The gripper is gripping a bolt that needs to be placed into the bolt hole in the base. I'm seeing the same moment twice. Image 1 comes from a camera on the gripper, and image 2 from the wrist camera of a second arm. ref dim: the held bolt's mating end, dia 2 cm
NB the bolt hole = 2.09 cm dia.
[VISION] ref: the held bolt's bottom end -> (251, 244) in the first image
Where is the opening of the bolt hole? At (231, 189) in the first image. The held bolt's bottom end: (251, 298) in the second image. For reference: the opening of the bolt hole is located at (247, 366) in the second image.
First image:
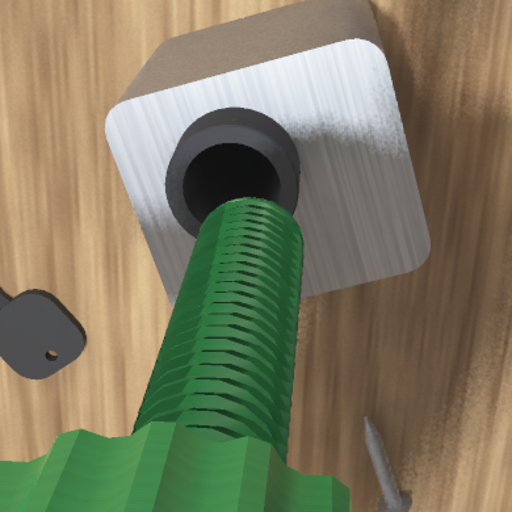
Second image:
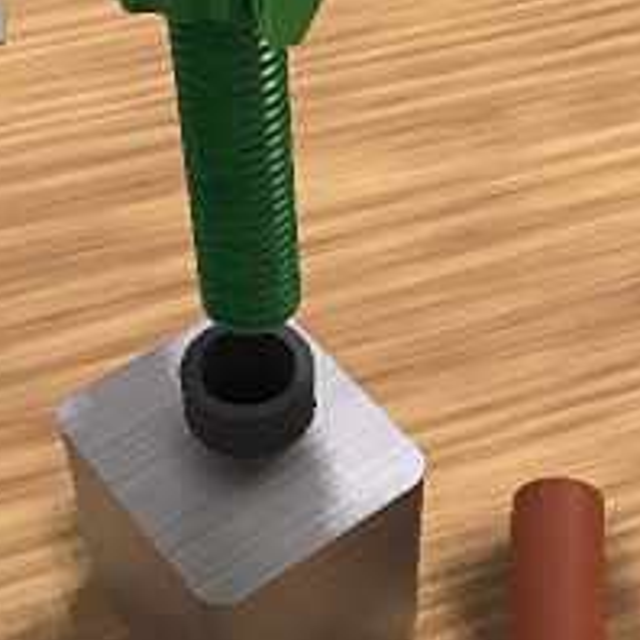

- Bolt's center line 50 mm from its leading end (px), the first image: (218, 402)
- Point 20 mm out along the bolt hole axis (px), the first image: (222, 227)
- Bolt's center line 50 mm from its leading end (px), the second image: (234, 107)
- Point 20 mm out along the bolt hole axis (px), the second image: (242, 304)
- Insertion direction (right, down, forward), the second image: [-0.03, 0.68, 0.73]
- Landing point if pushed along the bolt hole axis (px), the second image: (257, 387)
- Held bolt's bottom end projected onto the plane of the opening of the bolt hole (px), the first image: (260, 189)

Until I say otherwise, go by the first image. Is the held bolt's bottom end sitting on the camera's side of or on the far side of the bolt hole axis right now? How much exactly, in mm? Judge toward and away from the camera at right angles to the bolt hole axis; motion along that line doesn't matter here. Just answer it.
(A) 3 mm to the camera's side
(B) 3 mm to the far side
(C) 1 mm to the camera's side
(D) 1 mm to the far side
C

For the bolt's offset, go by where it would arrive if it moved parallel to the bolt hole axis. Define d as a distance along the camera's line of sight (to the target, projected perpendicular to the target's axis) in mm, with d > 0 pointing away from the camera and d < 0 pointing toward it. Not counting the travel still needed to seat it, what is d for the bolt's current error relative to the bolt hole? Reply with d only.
-1

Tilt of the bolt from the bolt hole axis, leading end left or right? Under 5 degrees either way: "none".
none

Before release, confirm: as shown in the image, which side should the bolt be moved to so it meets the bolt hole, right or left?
Left

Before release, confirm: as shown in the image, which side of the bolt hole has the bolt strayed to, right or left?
Right

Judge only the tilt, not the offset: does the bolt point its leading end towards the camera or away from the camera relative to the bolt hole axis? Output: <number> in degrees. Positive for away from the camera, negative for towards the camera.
-1

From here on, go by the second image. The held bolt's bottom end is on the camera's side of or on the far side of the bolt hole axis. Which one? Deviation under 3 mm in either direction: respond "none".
Camera's side

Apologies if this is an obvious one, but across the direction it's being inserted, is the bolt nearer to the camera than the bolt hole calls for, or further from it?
nearer
